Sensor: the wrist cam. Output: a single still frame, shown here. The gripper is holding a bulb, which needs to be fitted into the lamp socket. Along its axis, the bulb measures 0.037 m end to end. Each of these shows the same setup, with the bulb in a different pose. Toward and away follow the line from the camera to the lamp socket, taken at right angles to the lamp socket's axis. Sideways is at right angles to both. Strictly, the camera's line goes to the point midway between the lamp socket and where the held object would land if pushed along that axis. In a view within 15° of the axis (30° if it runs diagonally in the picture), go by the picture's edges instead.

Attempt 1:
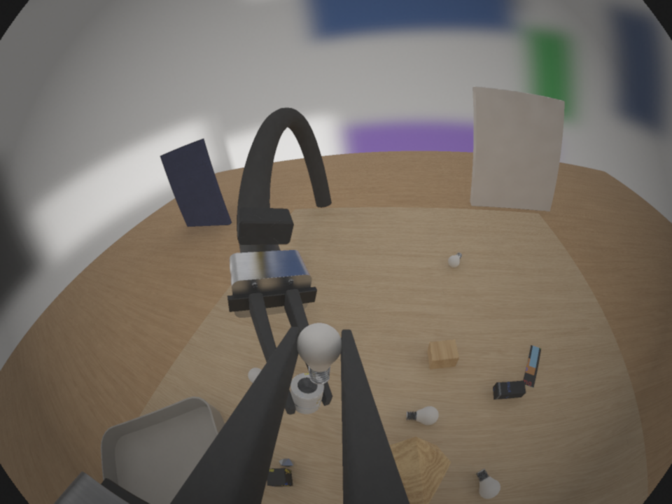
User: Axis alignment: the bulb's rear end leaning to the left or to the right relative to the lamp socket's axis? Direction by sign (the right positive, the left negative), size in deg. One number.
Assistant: -6

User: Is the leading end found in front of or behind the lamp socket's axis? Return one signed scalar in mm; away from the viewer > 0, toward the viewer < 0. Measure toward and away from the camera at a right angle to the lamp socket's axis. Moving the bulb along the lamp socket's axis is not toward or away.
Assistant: -8.7

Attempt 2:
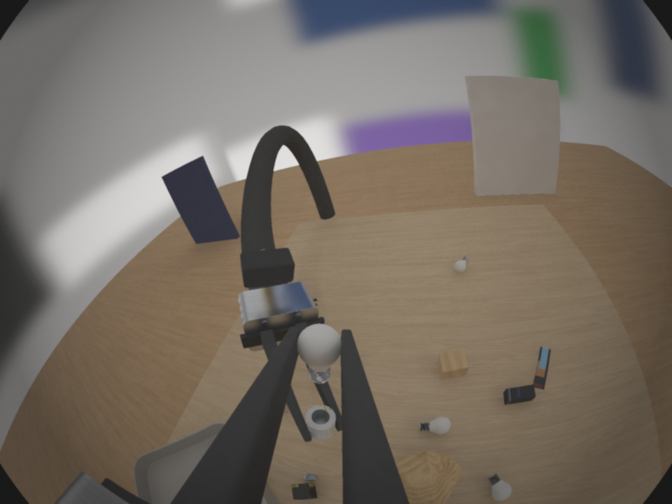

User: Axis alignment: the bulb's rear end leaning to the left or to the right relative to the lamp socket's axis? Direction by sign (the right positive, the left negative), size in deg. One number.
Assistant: 0

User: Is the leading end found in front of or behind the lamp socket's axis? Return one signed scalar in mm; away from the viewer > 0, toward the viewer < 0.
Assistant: 0.0

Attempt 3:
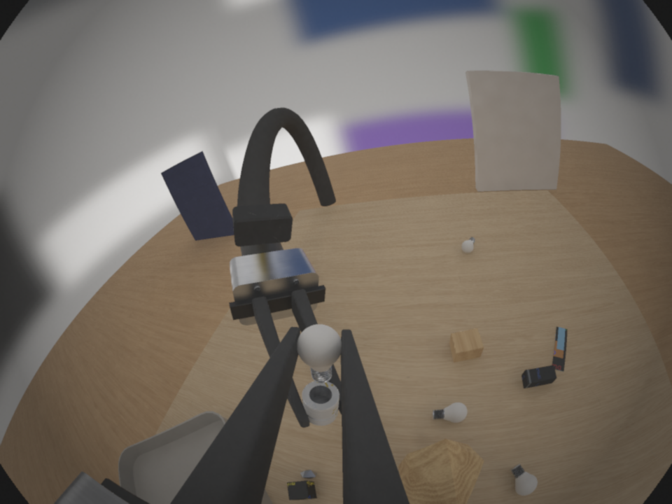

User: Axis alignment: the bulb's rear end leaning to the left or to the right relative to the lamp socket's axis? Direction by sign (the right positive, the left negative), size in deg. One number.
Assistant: -2

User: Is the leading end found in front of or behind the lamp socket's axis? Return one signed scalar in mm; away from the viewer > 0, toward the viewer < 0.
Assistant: 7.1

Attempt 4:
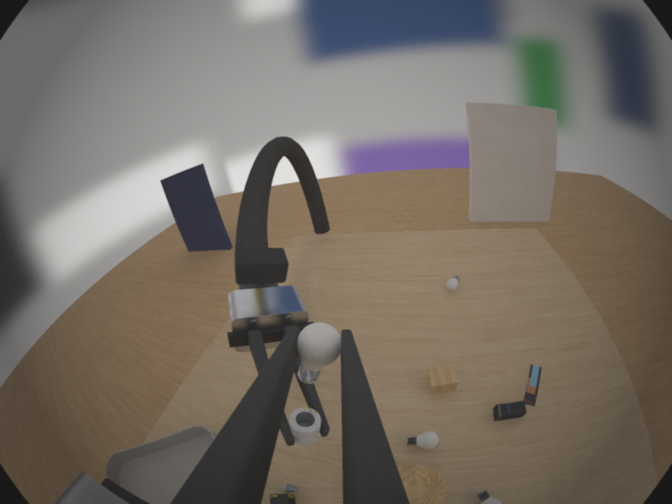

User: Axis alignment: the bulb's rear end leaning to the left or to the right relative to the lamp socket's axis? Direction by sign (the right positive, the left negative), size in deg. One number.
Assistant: 11

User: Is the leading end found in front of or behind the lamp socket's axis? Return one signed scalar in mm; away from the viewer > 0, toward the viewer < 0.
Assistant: 0.5

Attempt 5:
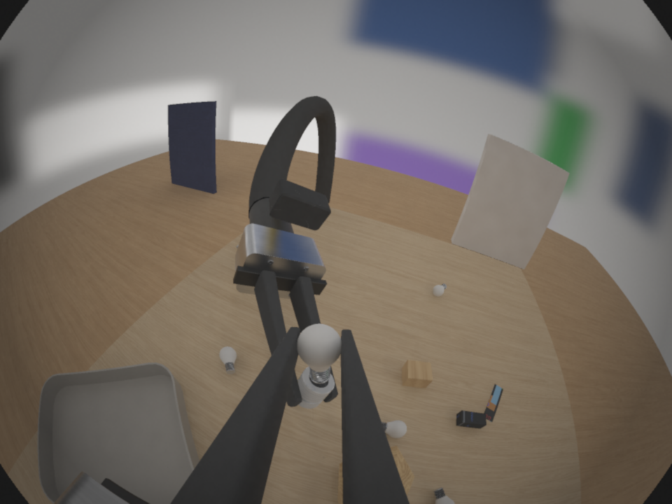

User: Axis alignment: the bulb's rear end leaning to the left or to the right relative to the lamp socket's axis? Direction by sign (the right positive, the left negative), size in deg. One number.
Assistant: -21

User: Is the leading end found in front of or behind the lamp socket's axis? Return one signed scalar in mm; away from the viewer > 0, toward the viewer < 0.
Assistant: -8.2

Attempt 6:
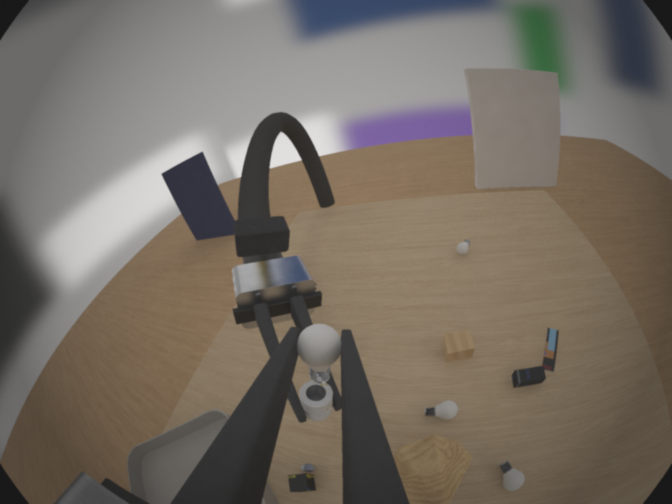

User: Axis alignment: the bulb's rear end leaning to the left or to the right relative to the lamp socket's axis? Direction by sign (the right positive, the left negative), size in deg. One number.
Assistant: 1

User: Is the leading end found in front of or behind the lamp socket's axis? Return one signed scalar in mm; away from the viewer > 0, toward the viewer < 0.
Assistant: -3.8

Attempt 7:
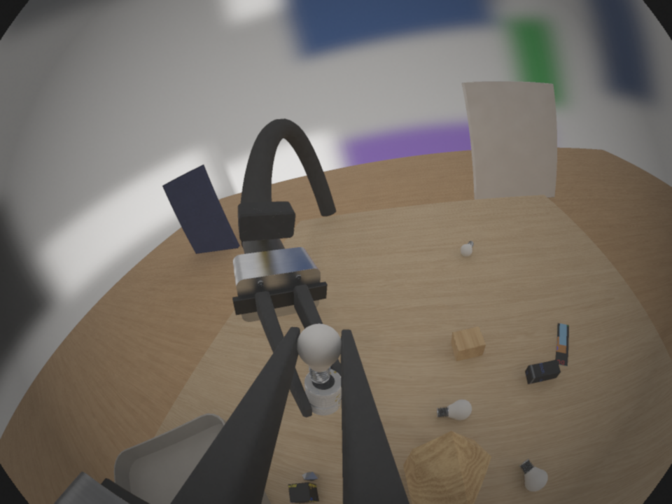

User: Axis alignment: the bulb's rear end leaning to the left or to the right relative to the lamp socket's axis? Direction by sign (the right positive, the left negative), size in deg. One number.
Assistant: 0

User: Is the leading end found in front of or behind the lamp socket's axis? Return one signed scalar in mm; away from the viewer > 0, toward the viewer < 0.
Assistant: 1.3

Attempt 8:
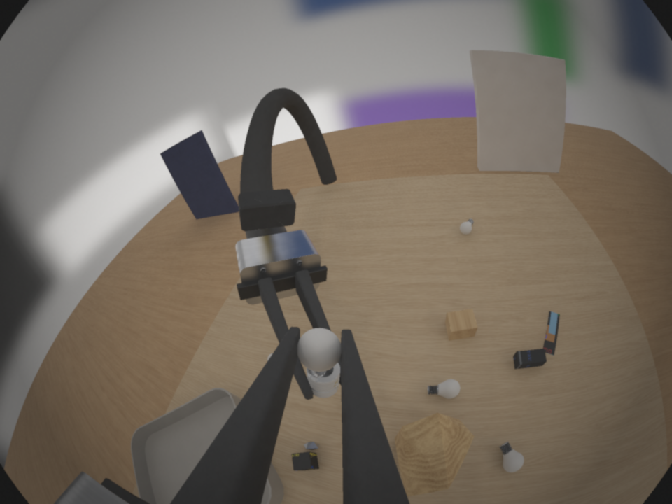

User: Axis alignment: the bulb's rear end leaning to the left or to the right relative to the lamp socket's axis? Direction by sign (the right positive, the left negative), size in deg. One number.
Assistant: 4

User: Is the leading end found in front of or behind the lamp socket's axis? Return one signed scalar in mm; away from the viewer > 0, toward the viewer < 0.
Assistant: -7.1
